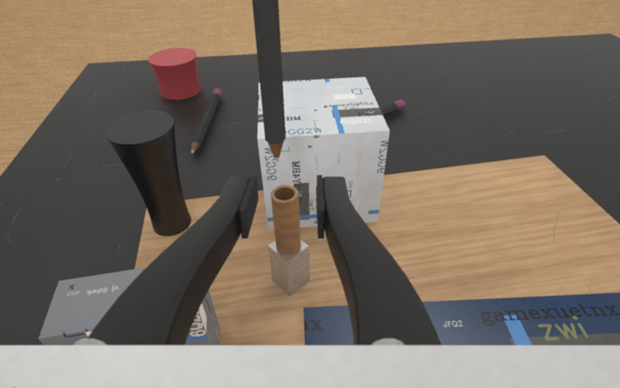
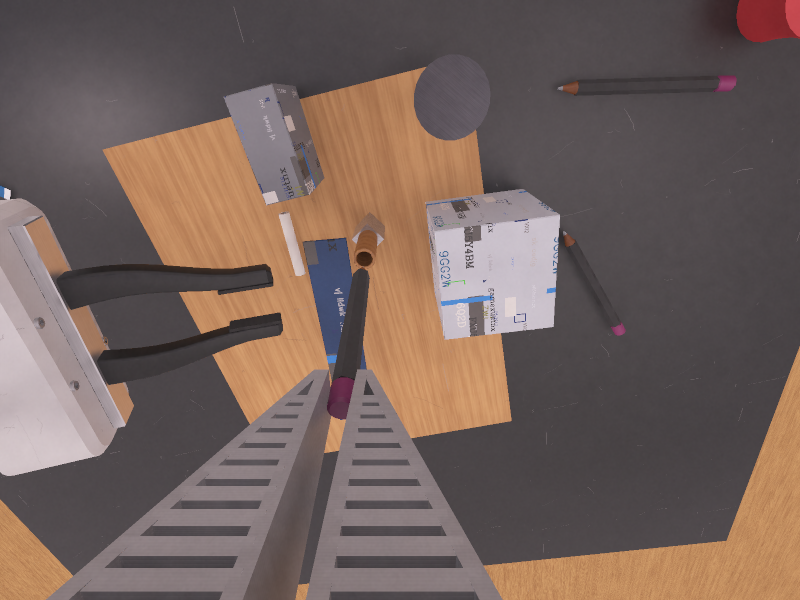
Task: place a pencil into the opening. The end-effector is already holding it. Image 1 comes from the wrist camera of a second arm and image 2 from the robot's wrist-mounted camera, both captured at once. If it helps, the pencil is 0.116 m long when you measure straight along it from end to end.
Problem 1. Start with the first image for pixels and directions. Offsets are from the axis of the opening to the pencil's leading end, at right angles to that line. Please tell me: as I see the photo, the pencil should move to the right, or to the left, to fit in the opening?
To the right
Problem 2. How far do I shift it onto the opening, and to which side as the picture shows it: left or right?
2.3 mm to the right
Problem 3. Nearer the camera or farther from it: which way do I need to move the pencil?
Nearer the camera.
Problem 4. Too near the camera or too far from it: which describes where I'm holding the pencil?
Too far from it.
